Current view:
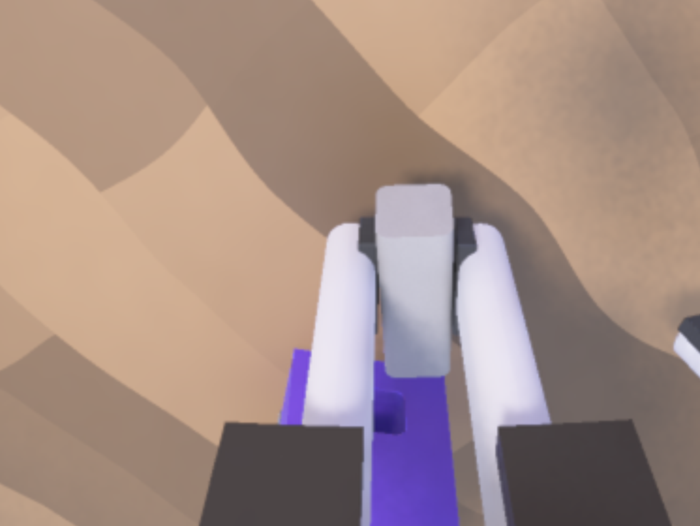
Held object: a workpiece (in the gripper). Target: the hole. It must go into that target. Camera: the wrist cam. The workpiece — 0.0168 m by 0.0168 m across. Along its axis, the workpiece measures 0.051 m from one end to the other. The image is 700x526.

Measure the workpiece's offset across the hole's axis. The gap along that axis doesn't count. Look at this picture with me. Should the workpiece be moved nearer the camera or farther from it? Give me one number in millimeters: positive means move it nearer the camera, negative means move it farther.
-7 mm
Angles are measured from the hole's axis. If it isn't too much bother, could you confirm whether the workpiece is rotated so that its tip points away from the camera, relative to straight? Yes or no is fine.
Yes
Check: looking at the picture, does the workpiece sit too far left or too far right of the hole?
Too far right
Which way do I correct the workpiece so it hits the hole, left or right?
left
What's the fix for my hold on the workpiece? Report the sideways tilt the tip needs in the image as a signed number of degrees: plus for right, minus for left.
-12°
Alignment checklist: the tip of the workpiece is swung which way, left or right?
right
